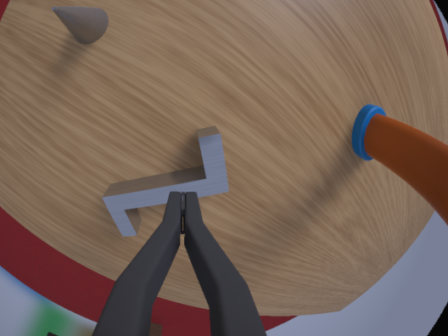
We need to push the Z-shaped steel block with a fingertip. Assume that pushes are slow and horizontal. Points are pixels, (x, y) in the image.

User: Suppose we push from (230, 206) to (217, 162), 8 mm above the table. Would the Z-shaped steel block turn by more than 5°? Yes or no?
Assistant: Yes
